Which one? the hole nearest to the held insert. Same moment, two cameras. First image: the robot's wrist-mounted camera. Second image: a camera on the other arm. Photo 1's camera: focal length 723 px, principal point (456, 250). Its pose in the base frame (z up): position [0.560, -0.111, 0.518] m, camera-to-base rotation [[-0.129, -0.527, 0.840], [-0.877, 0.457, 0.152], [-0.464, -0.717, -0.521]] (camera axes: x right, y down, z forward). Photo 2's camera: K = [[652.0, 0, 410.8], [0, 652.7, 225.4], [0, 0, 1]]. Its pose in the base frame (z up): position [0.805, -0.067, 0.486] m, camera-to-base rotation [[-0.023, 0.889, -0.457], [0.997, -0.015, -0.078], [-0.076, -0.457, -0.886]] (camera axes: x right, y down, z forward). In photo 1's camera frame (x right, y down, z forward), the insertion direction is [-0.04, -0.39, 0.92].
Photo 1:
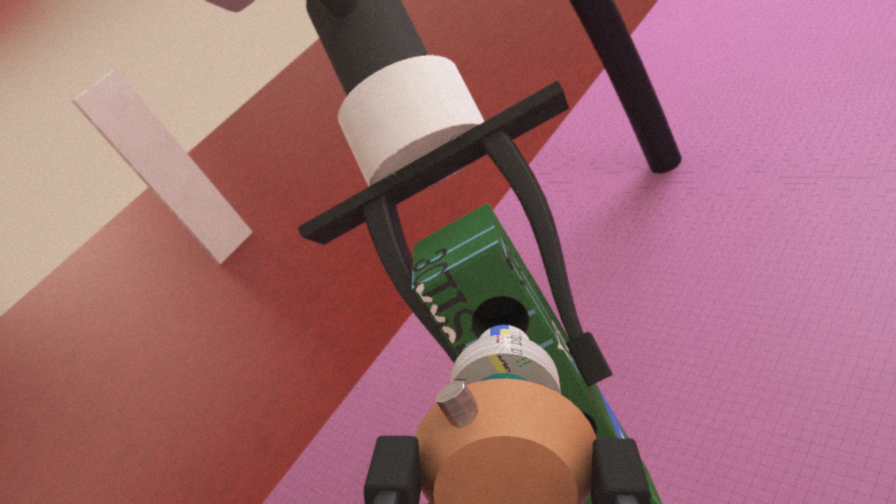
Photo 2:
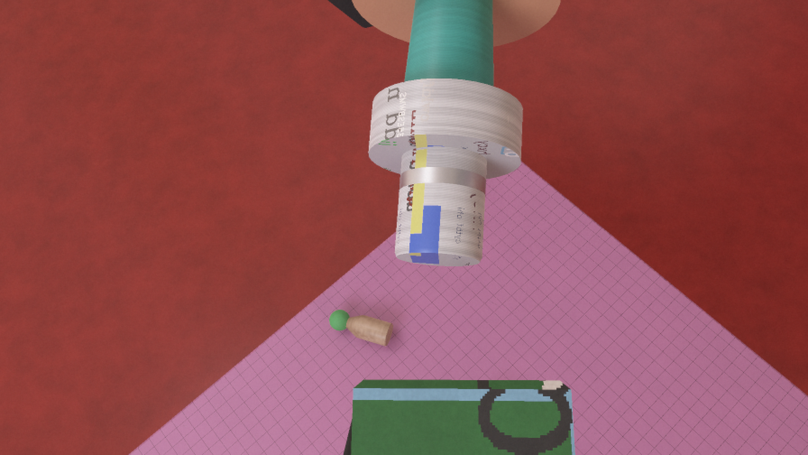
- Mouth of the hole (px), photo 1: (500, 322)
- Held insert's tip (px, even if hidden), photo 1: (504, 348)
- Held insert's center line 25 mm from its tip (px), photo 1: (504, 387)
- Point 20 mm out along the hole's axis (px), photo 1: (506, 349)
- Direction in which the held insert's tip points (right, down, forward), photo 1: [0.06, -0.35, 0.94]
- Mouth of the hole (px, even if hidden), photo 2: (442, 387)
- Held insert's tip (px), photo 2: (438, 259)
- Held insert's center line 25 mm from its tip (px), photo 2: (444, 149)
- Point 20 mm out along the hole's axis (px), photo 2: (441, 293)
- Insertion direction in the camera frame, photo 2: [-0.01, 0.96, -0.29]
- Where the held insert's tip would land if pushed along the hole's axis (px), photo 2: (438, 386)
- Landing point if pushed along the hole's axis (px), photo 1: (496, 312)

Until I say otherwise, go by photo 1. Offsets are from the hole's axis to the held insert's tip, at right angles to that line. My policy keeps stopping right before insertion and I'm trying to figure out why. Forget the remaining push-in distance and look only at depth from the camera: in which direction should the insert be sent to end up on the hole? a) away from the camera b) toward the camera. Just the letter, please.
a

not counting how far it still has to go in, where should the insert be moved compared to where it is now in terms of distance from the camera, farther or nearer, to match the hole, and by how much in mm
farther, 4.3 mm

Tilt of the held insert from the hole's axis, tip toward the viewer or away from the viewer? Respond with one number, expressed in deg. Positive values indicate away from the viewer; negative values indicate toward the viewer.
+3.5

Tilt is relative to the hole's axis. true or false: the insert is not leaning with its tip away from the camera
false

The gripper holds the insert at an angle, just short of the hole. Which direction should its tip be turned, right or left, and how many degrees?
Left, 5.2 degrees

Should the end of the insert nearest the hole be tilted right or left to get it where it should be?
left

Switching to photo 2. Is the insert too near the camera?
Yes
